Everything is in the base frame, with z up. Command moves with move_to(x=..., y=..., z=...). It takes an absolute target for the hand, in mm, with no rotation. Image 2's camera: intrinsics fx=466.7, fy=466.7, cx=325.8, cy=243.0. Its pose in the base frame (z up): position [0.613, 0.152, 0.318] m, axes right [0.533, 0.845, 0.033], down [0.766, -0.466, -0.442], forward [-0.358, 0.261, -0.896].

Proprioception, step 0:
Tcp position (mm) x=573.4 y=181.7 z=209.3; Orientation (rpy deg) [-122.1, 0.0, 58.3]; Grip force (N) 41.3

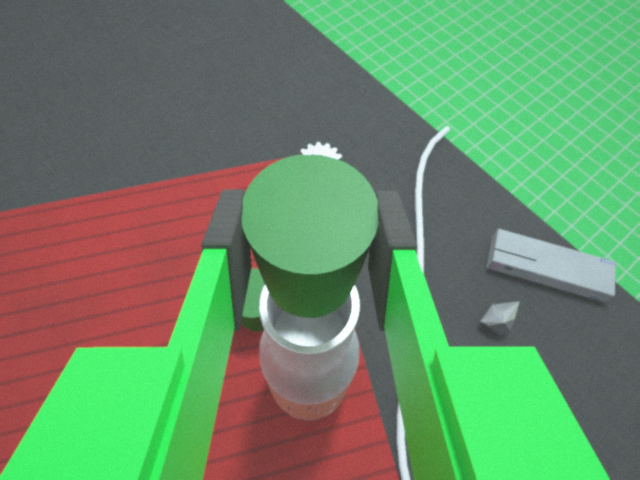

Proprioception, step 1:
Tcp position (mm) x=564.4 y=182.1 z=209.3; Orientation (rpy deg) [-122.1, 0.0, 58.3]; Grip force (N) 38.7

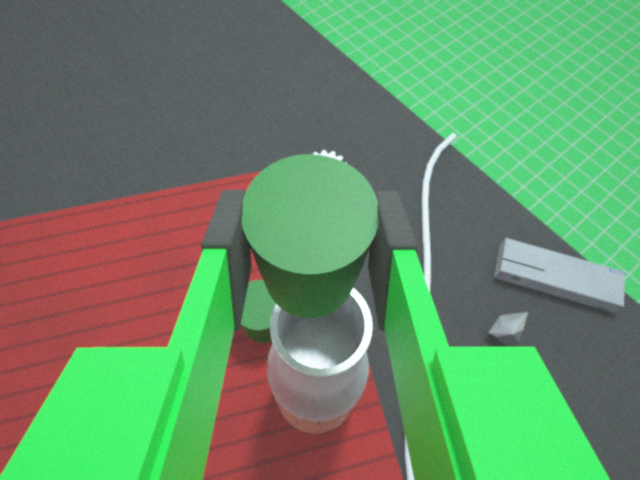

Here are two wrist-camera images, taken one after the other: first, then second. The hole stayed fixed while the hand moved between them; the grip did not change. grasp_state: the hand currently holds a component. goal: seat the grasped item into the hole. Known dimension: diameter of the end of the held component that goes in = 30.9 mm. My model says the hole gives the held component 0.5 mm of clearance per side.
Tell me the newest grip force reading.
38.7 N

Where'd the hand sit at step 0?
x=573.4 y=181.7 z=209.3

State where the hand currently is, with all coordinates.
x=564.4 y=182.1 z=209.3
